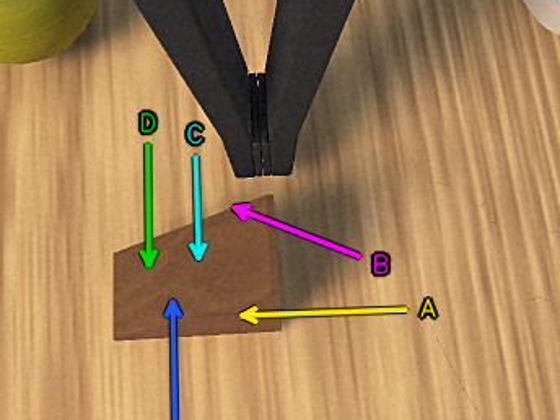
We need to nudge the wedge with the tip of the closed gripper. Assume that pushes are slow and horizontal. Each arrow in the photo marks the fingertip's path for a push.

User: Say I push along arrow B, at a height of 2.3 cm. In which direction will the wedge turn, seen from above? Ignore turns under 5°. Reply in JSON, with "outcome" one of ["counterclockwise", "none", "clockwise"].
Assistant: {"outcome": "counterclockwise"}
